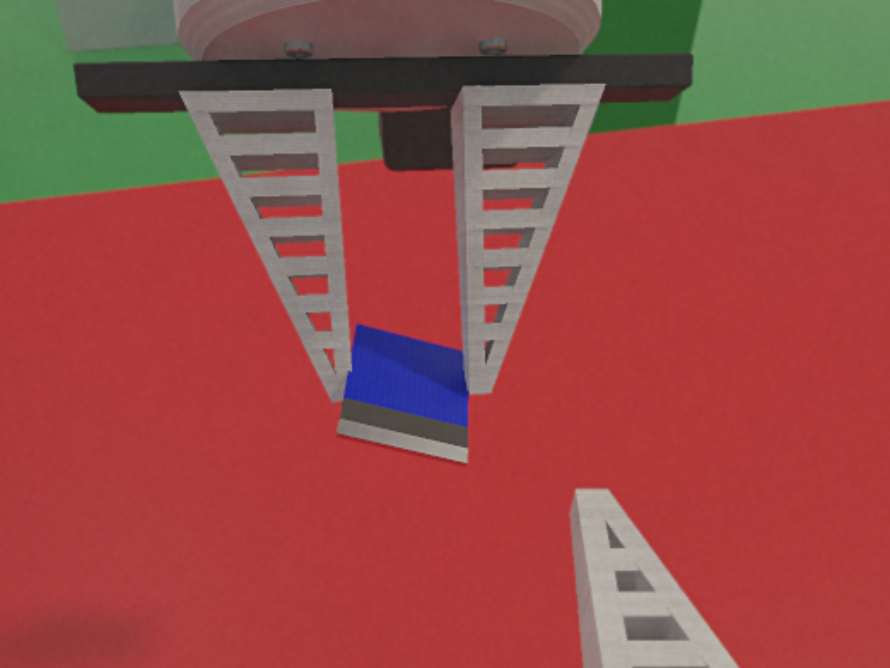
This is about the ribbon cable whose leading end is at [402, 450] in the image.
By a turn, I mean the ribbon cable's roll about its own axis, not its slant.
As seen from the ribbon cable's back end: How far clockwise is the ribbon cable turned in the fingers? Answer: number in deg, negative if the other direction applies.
-15
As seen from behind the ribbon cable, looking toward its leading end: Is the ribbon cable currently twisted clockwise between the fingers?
no
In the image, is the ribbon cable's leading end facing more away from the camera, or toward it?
toward
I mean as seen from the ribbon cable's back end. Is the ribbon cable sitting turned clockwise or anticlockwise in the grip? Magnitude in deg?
anticlockwise, 15°
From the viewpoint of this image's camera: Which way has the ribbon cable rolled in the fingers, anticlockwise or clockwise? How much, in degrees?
clockwise, 15°
